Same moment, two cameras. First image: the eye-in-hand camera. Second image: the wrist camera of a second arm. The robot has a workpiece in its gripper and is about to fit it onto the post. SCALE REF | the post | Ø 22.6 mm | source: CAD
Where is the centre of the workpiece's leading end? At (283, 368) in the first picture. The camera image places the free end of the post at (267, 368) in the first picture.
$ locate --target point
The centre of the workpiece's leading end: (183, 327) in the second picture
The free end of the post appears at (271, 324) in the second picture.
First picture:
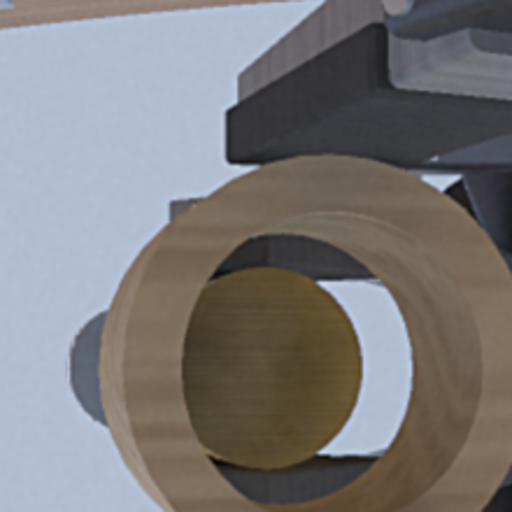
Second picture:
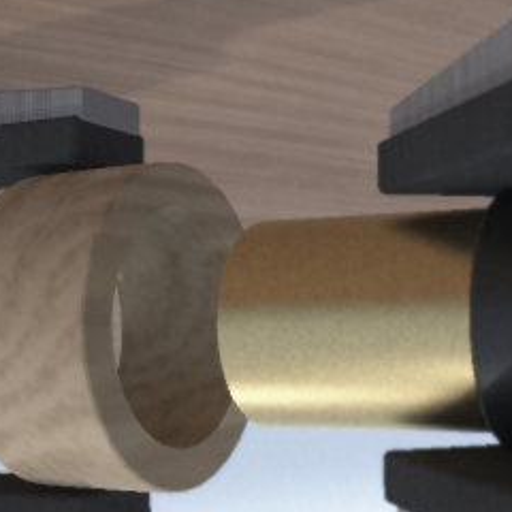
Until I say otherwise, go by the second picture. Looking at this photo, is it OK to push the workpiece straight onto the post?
Yes. It's lined up and straight, so push it straight on.
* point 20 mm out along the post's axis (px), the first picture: (314, 367)
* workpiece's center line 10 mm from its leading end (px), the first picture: (310, 368)
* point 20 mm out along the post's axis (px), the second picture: (123, 327)
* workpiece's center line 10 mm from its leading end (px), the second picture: (113, 328)
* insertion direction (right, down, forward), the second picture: [0.91, -0.01, -0.41]
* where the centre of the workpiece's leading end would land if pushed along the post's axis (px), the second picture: (276, 325)
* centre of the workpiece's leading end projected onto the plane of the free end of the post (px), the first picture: (257, 369)
